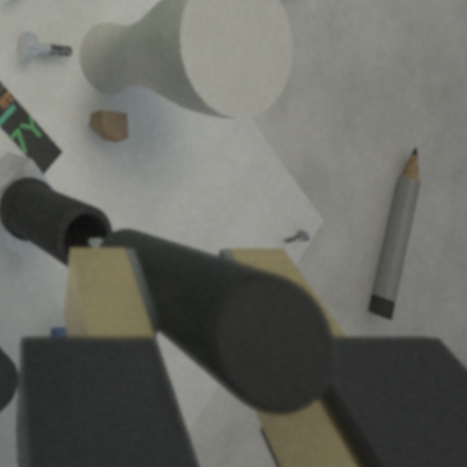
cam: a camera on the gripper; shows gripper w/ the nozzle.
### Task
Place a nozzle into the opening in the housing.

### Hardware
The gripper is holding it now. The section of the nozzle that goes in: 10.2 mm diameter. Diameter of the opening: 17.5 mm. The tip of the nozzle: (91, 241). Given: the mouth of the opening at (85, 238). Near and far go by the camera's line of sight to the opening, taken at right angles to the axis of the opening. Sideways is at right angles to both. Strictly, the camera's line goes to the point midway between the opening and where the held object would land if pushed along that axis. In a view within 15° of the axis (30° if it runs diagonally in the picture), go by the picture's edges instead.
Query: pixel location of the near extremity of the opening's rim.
(66, 228)
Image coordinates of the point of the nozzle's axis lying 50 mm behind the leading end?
(137, 266)
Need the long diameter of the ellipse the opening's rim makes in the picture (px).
52 px
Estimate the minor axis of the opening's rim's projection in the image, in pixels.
43 px
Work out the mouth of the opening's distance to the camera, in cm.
17.7 cm
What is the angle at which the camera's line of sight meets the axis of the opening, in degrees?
36 degrees
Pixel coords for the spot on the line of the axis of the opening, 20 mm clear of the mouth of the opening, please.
(121, 257)
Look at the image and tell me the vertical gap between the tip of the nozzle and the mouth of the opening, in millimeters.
1 mm
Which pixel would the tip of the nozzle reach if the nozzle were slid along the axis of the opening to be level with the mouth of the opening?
(89, 240)
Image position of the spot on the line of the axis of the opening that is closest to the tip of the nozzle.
(88, 240)
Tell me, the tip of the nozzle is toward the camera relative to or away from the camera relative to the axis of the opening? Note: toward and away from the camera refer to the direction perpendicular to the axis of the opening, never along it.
away
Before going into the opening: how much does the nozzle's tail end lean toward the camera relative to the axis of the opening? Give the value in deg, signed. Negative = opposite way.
23
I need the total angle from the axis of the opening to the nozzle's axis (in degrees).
23 degrees
